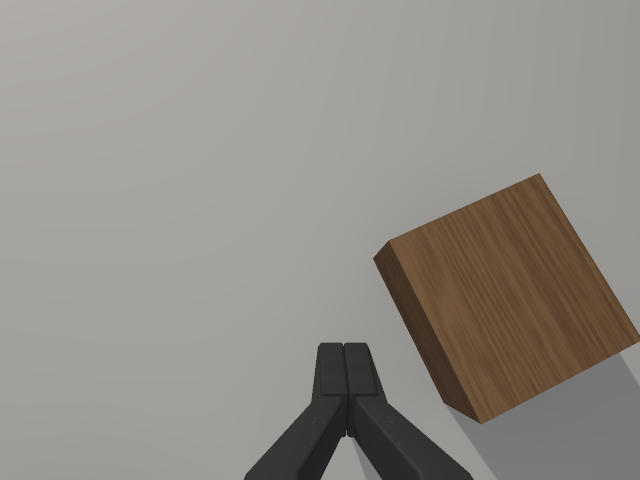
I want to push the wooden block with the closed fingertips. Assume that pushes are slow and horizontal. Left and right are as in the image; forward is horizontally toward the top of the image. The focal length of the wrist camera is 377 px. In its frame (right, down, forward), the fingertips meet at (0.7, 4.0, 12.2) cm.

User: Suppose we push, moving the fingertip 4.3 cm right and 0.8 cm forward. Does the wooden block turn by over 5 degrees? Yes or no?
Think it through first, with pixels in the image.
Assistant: The push goes from (342, 362) to (470, 336).
In the image, it goes mostly right.
The center of mass is at (489, 293).
The push's line passes below the center of mass.
Pushing right, below the center of mass, turns it counterclockwise.
Answer: Yes

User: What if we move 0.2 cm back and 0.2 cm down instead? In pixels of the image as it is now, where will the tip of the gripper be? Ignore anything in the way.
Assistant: (342, 368)

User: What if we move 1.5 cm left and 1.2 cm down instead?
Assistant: (297, 359)

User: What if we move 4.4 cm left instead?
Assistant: (204, 363)
